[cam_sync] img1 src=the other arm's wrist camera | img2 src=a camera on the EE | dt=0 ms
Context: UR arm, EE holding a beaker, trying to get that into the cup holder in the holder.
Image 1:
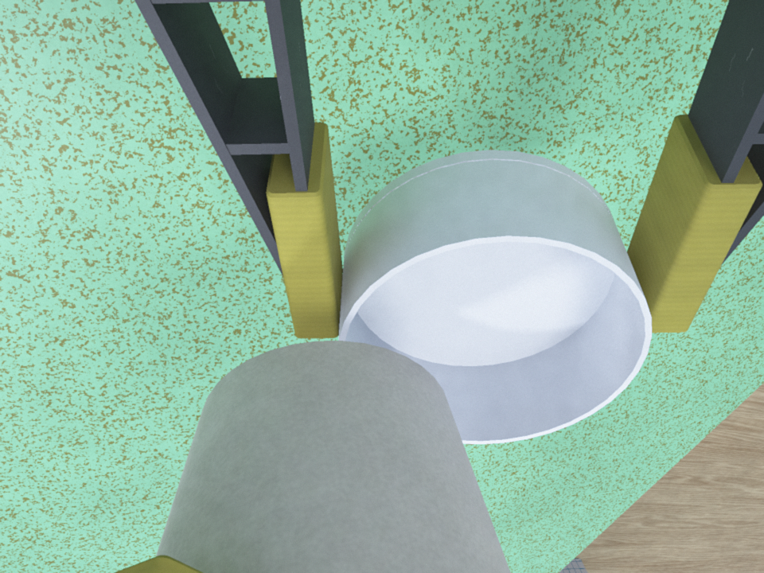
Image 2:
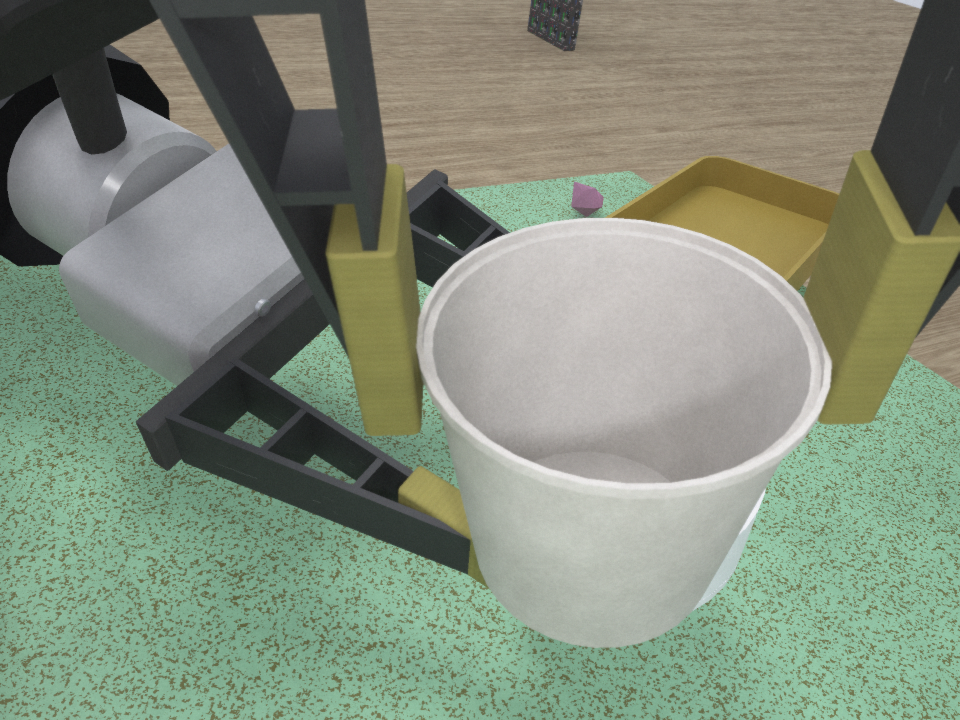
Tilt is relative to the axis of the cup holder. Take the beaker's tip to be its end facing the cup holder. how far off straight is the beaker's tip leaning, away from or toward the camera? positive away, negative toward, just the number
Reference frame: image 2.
-5°

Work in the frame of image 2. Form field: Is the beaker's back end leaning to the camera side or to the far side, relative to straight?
The back end leans 5° to the far side.

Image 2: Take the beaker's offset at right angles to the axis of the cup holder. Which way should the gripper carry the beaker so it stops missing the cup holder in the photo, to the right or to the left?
It should carry it to the right.

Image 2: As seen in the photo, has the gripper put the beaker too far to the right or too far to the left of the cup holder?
It has put it too far to the left.

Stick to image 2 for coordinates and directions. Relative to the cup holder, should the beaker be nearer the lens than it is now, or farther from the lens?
Farther

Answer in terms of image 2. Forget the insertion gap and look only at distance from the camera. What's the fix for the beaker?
Move it away from the camera.
